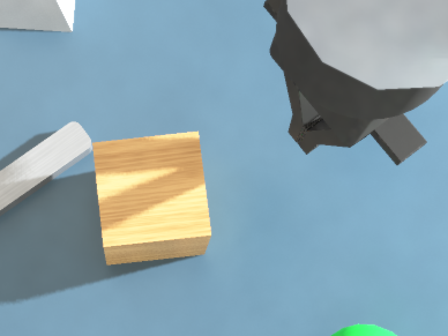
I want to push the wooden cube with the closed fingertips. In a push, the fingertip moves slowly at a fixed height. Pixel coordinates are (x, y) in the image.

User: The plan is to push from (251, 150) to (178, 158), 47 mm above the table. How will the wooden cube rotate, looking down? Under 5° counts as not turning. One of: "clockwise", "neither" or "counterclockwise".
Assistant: counterclockwise
